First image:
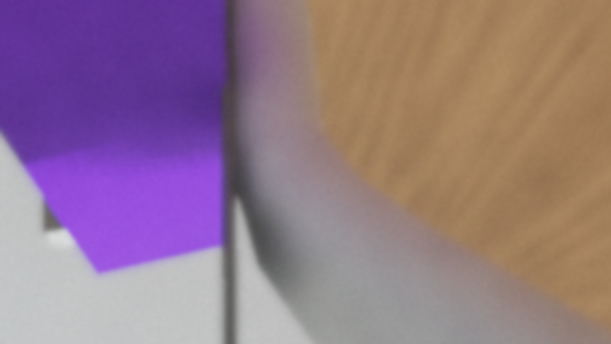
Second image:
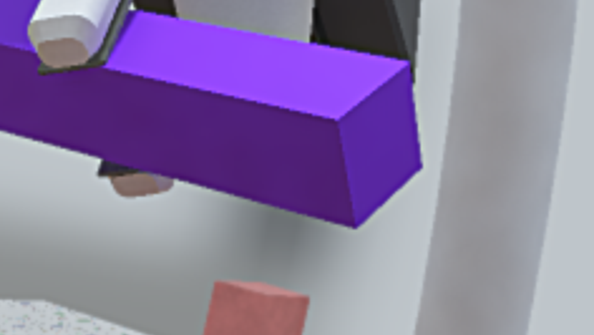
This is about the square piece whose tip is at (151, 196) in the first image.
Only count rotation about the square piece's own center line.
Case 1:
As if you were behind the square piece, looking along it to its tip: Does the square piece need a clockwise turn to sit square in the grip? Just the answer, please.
yes
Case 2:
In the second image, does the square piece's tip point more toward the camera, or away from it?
toward
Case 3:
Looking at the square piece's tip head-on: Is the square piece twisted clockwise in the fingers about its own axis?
yes
